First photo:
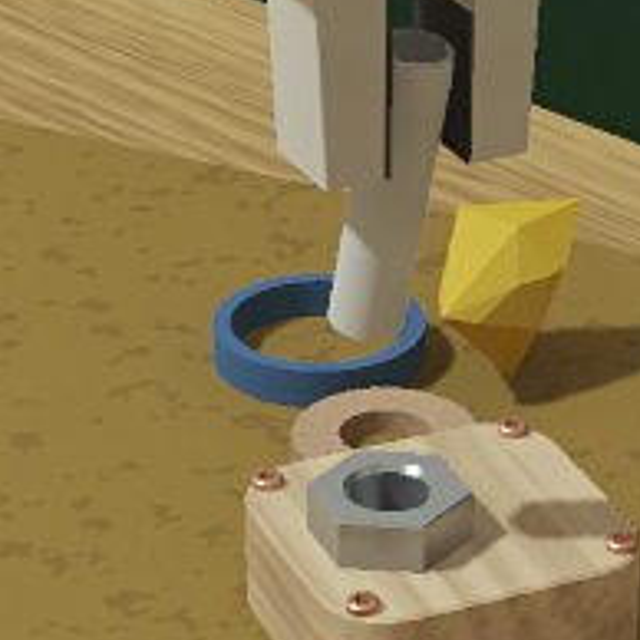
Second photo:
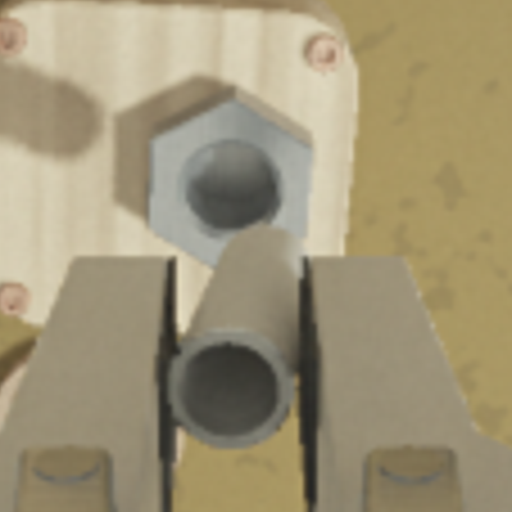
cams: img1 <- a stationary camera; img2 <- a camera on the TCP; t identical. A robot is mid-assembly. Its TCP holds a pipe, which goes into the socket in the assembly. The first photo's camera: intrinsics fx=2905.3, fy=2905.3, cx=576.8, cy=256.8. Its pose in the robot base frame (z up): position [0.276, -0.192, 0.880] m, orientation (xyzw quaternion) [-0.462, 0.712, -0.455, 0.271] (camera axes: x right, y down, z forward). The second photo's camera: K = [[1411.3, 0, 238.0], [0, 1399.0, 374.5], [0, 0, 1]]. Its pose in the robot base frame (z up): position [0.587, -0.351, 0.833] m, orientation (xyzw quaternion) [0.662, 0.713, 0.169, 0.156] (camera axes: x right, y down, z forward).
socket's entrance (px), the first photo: (390, 486)
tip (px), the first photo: (366, 319)
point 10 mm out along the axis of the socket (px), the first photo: (390, 433)
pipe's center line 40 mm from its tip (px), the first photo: (406, 101)
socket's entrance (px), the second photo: (230, 191)
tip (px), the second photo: (265, 272)
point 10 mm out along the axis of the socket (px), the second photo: (229, 214)
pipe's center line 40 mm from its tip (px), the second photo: (237, 361)
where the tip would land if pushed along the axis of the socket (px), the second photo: (261, 189)
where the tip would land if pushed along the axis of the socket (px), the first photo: (365, 493)
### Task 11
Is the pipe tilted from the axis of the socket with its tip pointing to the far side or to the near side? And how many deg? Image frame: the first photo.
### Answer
far side, 6°
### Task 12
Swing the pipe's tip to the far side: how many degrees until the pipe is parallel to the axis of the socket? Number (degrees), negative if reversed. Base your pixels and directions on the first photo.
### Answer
-6
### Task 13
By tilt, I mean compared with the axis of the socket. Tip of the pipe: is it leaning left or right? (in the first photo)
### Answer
Left.
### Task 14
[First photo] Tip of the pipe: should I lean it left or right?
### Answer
Right.
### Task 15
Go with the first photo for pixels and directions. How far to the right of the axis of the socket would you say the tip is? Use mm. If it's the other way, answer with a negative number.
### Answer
-4.0
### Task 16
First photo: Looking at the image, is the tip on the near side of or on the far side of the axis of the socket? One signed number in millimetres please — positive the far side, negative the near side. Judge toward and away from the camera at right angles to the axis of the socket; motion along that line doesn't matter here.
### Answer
-2.2
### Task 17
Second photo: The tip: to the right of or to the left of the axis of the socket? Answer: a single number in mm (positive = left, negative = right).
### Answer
-4.6
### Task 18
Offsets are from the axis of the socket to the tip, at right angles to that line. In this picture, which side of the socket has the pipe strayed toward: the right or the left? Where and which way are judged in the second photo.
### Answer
It has strayed toward the right.
